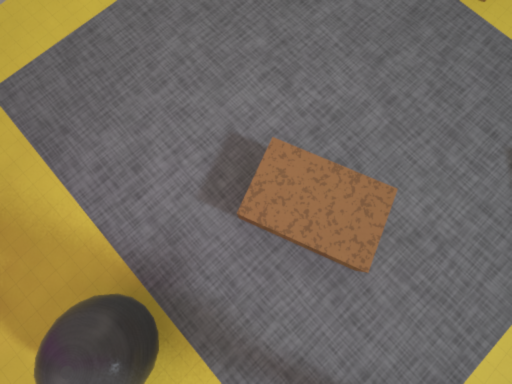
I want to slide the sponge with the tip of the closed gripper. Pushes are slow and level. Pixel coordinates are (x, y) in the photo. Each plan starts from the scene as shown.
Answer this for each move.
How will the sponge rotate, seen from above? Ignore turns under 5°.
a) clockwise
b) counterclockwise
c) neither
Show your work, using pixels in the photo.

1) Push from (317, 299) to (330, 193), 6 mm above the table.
Center of mass: (314, 204)
Looking along the push, its line passes 14 mm right of the center of mass.
Pushing on the right turns it counterclockwise.
Answer: b

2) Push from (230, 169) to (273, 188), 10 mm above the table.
Center of mass: (314, 204)
The line of the push goes through the center of mass.
That leaves almost no lever to turn it.
Answer: c

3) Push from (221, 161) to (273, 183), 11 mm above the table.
Center of mass: (314, 204)
Looking along the push, its line passes 3 mm left of the center of mass.
That leaves almost no lever to turn it.
Answer: c
